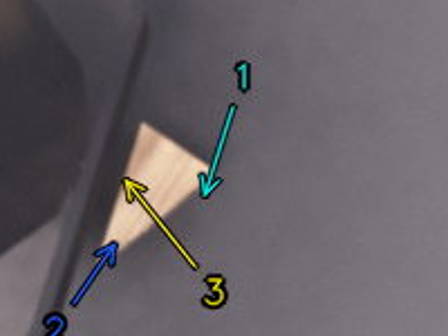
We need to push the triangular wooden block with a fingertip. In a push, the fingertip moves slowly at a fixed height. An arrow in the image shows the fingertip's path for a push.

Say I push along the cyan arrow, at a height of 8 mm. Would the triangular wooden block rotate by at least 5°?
Yes.
